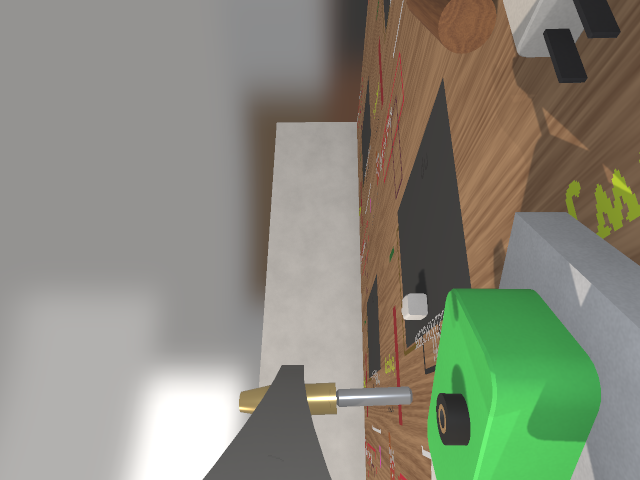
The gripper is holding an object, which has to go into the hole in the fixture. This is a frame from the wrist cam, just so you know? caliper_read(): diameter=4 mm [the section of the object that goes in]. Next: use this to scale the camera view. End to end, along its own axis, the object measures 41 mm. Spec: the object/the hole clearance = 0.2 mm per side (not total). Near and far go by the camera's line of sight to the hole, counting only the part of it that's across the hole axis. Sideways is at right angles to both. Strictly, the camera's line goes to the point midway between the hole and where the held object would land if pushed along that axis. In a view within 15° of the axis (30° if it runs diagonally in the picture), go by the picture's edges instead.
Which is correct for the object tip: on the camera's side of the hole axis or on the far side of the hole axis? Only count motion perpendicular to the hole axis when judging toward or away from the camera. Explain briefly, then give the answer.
Tip at [411, 395], hole at [442, 418]
Gap along the axis ≈ 8.2 mm
Pushed straight in, it lands at [446, 395]
Its miss has a component of 6.1 px towards the camera
Scale that way ≈ 1.06 px/mm
Offset = 6.1 / 1.06 = 5.8 mm
So: Camera's side
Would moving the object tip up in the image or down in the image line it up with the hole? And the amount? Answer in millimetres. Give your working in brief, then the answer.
Tip at [411, 395], hole at [442, 418]
Gap along the axis ≈ 8.2 mm
Pushed straight in, it lands at [446, 395]
Its miss has a component of 23.1 px up in the image
Scale that way ≈ 4.48 px/mm
Offset = 23.1 / 4.48 = 5.2 mm
So: Down, 5.2 mm
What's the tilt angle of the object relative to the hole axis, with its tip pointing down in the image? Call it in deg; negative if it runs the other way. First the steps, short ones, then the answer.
Tip at [411, 395]
30 mm back along its center line: [286, 400]
If it were straight, that would be at [286, 393]
The difference has a component of 6.6 px down in the image
At about 4.45 px/mm, that's 6.6 / 4.45 = 1.5 mm
Its rear end leans asin(1.5 / 30) = 3° that way, so its tip points up in the image
So: -3
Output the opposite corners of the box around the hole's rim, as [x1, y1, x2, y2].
[439, 408, 444, 428]
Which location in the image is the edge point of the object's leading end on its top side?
[410, 389]
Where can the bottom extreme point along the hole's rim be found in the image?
[443, 428]
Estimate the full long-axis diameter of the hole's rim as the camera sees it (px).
20 px
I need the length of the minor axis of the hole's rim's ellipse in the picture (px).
4 px
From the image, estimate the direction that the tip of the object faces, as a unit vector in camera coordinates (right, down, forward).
[1.00, -0.05, -0.02]
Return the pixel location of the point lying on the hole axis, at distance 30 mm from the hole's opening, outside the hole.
[320, 416]
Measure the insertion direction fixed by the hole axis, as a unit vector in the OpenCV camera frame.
[1.00, 0.00, -0.03]
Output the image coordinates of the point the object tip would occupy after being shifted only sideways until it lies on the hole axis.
[408, 418]
